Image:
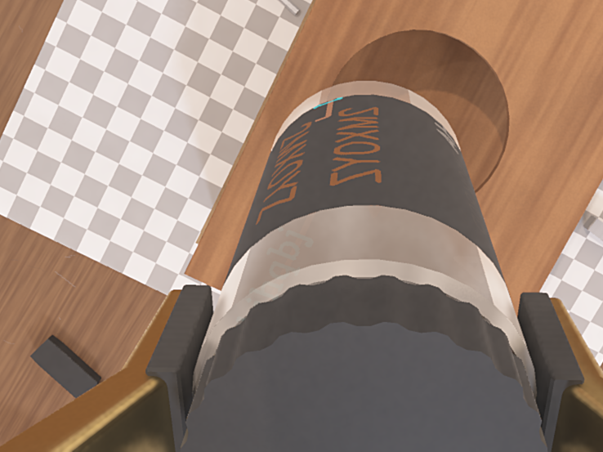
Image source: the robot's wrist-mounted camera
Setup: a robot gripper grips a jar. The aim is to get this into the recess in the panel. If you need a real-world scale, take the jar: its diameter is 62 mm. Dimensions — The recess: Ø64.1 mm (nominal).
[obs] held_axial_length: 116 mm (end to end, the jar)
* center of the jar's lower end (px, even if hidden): (366, 171)
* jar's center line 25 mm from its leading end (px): (365, 207)
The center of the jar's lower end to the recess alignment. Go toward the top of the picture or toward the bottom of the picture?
up
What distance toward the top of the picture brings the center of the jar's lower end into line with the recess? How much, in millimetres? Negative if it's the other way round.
+14
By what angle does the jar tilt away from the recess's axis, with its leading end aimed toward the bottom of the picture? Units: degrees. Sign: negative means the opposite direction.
-15
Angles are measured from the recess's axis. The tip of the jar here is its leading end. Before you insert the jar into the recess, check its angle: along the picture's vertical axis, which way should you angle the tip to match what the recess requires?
Down
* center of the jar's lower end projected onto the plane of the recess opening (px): (365, 164)
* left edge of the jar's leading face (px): (276, 170)
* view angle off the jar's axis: 25°
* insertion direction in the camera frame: [-0.03, -0.15, 0.99]
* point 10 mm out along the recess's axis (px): (420, 127)
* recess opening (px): (417, 124)
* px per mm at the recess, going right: 2.9
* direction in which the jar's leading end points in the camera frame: [-0.01, -0.40, 0.92]
